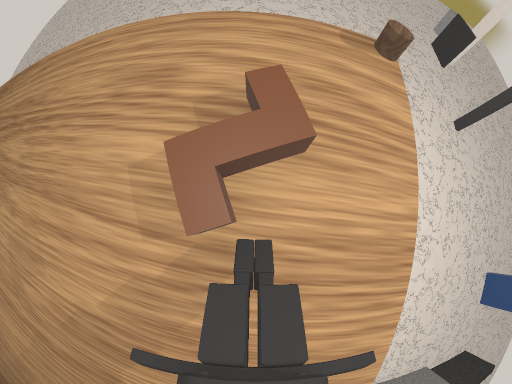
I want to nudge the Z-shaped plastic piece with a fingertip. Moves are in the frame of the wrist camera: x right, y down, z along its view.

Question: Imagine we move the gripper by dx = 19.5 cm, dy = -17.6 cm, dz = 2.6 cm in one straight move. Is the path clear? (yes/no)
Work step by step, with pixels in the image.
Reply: Path of the gripper's tip: (254, 250) to (424, 70)
Height above the table: 1.6 cm to 1.6 cm
Nothing is in the way.
Answer: yes
